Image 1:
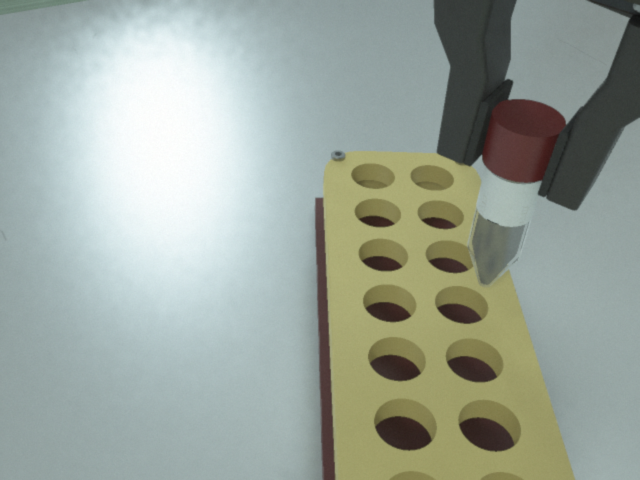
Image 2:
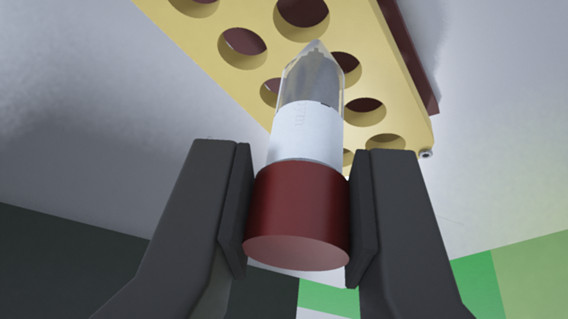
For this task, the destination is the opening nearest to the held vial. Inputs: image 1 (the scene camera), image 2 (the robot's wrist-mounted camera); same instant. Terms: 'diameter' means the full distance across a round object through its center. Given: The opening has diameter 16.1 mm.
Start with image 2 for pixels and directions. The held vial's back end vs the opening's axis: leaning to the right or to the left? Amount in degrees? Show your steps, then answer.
Leading end at (316, 45)
50 mm back along its center line: (297, 226)
If it were straight, that would be at (297, 226)
The difference has a component of 0.0 px to the right
At about 5.78 px/mm, that's 0.0 / 5.78 = 0.0 mm
Its back end leans asin(0.0 / 50) = 0° that way
Answer: 0 deg
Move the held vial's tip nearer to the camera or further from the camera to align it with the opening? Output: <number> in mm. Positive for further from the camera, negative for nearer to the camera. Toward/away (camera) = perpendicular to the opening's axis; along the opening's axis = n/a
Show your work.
Image 2: leading end at (316, 45), opening at (301, 18)
Image 1: leading end at (484, 283), opening at (461, 304)
Let g be the gap along the axis, d the offset away from image 2's camera, and s the offset to the right in image 2
s ≈ 5.1 mm
In image 2 it looks 5.7 mm out along the axis: 0.54 g + 0.84 d - 0.04 s = 5.7
In image 1 it looks 7.6 mm out along the axis: 0.73 g - 0.65 d - 0.22 s = 7.6
Solving: g = 11.6 mm, d = -0.4 mm
Answer: 0.4
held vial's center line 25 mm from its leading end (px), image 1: (502, 215)
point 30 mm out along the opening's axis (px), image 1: (480, 227)
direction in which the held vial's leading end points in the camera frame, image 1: [-0.05, 0.76, 0.64]
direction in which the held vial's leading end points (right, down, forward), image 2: [0.12, -0.82, 0.55]
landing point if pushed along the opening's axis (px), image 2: (319, 19)
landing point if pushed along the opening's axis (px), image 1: (477, 311)
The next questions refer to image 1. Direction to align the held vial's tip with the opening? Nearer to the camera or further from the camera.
further
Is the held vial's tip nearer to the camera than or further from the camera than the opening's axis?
nearer
